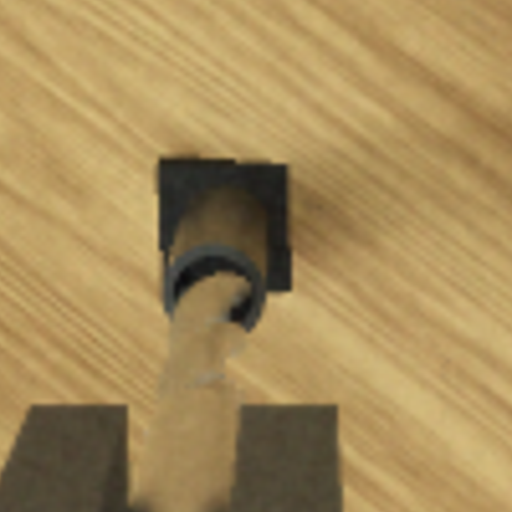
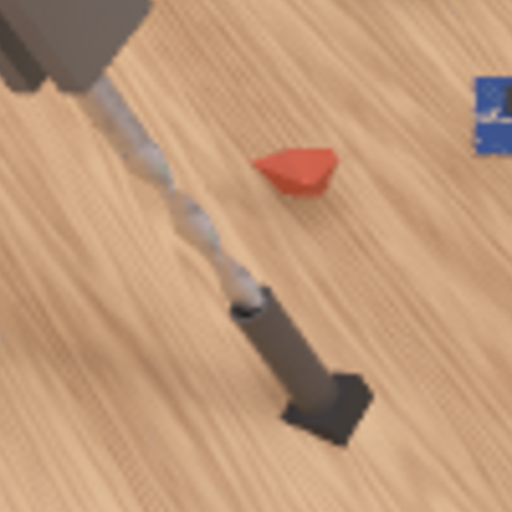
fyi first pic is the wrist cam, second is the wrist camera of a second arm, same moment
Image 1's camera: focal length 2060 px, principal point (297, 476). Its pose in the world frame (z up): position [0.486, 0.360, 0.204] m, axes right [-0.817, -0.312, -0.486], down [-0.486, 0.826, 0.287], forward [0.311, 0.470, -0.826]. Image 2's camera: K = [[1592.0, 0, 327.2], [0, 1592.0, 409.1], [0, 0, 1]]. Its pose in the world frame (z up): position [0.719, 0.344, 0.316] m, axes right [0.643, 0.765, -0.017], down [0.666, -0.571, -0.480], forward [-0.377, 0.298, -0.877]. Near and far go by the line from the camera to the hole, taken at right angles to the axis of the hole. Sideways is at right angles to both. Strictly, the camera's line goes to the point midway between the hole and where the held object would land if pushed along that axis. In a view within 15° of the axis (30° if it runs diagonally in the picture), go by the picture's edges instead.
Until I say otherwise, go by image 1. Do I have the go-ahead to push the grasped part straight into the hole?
Yes. It's lined up and straight, so slide it straight in.
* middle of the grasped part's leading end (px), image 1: (214, 294)
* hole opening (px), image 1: (213, 295)
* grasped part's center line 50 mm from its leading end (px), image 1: (194, 444)
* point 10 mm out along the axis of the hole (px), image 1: (209, 319)
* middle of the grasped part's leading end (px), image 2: (249, 303)
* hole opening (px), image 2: (250, 303)
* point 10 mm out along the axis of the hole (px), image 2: (227, 271)
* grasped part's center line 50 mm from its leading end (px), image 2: (123, 131)
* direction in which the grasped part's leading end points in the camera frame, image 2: [0.45, 0.61, 0.65]
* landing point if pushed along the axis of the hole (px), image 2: (250, 303)
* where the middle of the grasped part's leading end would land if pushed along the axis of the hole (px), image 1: (214, 294)

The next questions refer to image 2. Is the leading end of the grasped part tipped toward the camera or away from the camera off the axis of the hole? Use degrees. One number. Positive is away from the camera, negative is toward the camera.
0

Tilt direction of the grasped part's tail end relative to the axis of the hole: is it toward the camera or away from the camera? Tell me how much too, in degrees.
0°
